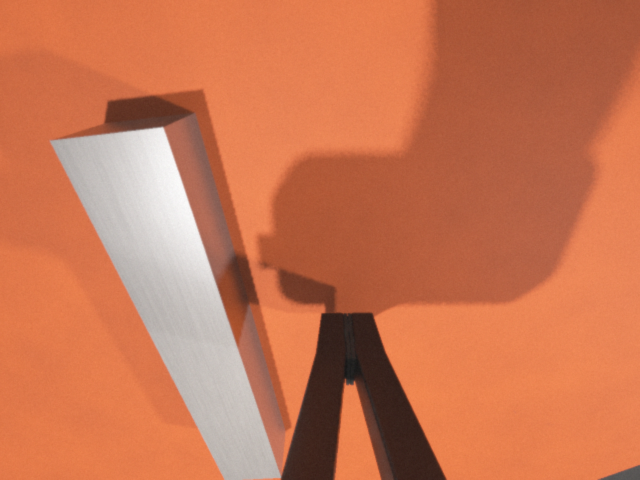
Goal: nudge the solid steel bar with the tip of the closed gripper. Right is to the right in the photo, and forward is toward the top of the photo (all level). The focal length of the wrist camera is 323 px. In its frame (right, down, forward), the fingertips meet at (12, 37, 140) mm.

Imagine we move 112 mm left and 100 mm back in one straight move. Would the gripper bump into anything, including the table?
Yes

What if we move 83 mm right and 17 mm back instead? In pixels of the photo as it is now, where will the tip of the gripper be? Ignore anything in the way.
(524, 354)

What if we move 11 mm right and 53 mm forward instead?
(382, 216)

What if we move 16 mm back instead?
(345, 351)

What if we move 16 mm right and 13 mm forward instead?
(386, 303)

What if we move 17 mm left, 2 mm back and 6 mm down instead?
(308, 318)

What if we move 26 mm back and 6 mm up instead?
(345, 377)
